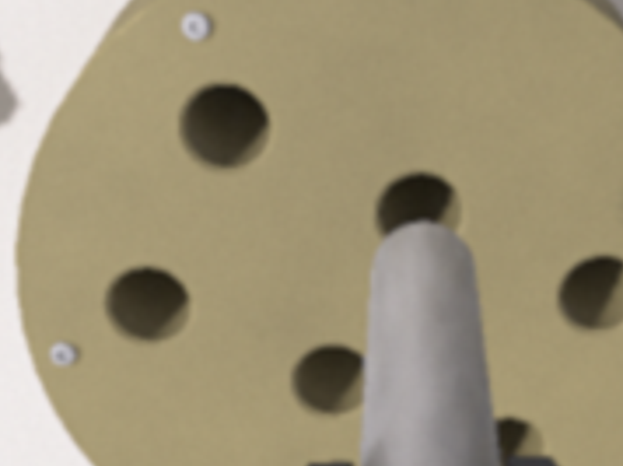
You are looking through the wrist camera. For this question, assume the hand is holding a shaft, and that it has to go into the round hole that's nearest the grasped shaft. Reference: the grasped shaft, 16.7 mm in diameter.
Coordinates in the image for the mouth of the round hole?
(420, 214)
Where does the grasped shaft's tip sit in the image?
(423, 268)
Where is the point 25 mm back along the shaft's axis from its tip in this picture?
(425, 331)
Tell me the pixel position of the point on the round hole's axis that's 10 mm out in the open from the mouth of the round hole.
(422, 233)
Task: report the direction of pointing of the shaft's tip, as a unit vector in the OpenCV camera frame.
[0.01, -0.46, 0.89]
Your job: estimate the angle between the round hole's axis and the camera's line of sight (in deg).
21
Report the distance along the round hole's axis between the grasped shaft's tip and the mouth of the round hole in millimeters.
55 mm
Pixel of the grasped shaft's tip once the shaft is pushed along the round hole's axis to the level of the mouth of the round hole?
(411, 157)
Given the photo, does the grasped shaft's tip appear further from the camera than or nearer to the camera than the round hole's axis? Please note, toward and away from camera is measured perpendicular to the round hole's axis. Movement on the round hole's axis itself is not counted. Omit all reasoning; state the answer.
Nearer
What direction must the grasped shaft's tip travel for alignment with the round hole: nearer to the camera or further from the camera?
Further
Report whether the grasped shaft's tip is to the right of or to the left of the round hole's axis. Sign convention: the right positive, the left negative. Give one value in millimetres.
-1
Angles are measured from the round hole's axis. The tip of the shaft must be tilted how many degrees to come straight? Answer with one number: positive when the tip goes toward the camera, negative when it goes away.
+2°
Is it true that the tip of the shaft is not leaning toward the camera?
Yes
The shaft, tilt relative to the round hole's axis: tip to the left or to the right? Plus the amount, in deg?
2° right
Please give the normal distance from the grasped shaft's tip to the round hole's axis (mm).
12
